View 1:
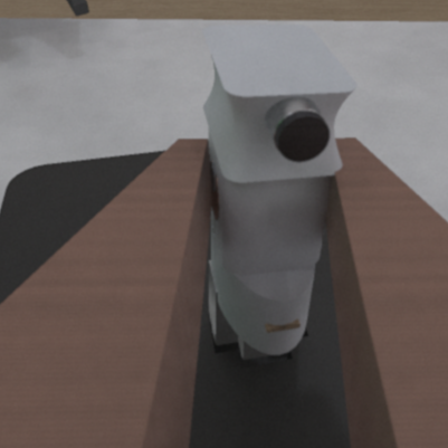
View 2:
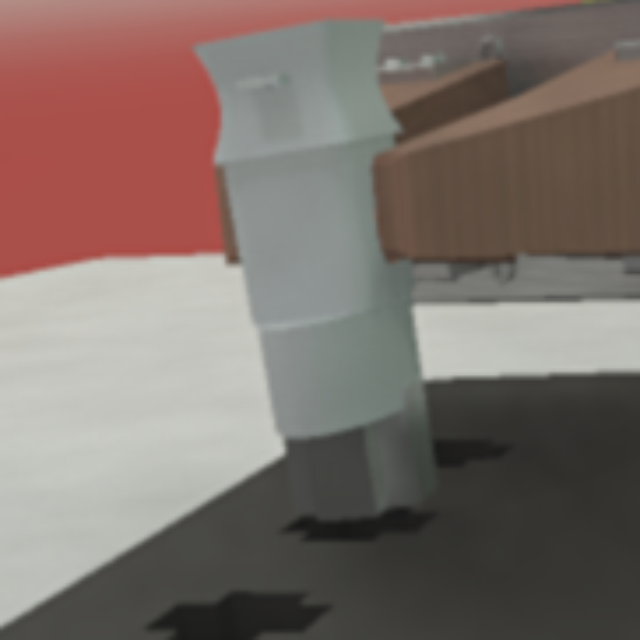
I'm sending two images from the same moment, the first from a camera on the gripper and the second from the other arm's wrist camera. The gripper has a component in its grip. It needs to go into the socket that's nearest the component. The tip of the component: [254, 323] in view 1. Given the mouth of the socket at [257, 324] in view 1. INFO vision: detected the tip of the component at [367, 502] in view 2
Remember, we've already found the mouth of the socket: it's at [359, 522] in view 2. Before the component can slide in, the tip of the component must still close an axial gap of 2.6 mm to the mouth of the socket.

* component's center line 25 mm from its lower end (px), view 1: [260, 245]
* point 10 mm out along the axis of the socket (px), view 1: [257, 297]
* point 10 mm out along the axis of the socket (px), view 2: [353, 458]
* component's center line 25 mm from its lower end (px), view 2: [341, 339]
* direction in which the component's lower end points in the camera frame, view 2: [0.16, 0.93, 0.34]
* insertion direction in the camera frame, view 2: [0.09, 0.93, 0.37]
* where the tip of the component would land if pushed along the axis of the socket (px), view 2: [369, 519]
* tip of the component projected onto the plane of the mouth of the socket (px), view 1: [254, 330]

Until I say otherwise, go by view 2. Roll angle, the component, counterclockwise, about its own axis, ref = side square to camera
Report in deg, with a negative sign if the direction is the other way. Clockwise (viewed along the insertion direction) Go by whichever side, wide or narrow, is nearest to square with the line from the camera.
-20

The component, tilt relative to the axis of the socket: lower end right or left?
right

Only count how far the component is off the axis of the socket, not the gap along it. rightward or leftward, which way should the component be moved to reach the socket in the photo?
leftward

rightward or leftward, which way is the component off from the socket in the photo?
rightward

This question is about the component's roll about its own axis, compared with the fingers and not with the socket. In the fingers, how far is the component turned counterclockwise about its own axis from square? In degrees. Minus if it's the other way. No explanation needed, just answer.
13

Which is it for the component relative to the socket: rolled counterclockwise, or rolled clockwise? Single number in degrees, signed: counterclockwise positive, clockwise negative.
1

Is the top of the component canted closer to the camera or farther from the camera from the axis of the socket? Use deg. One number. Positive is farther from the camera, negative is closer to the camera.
1

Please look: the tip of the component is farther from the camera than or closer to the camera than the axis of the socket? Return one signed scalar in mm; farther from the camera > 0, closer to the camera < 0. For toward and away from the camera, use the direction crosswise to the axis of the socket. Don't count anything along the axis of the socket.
1.0

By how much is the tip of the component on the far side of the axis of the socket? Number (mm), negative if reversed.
1.0

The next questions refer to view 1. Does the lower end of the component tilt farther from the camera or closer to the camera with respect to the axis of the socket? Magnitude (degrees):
1° closer
